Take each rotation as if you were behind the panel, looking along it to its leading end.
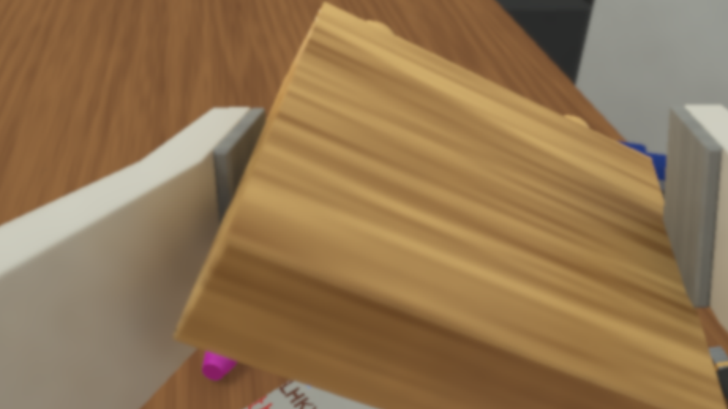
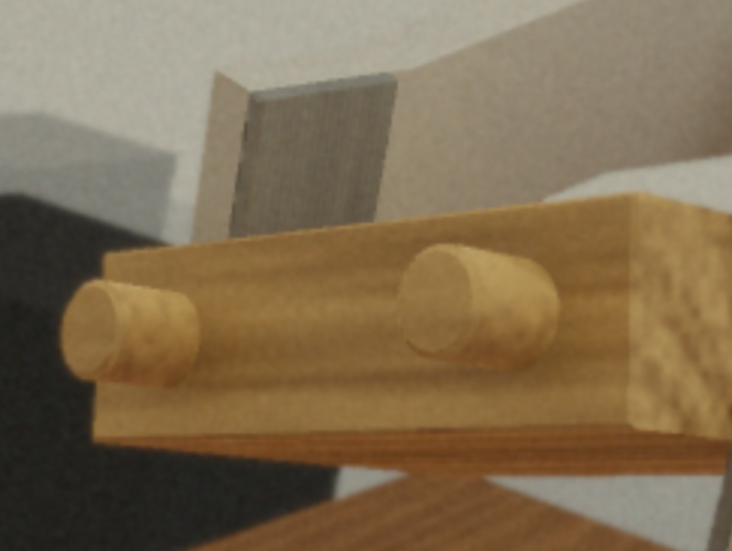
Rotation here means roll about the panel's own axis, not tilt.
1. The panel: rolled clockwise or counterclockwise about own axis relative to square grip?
Clockwise
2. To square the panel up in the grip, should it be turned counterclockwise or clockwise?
Counterclockwise
